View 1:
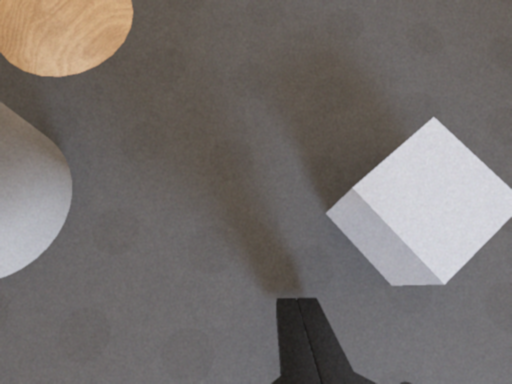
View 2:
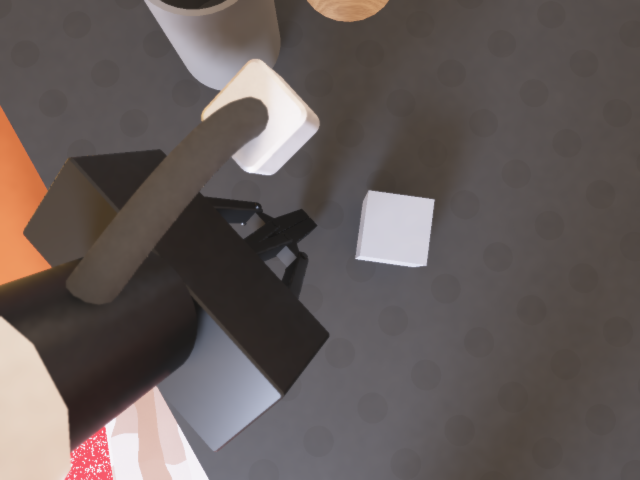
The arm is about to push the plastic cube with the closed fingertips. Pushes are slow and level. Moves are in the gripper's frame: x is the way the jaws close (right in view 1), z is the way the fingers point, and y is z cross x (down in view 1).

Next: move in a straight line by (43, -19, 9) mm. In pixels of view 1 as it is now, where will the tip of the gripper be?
(396, 253)

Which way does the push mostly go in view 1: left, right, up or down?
right

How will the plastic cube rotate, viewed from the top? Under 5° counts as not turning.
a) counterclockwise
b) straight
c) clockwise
a
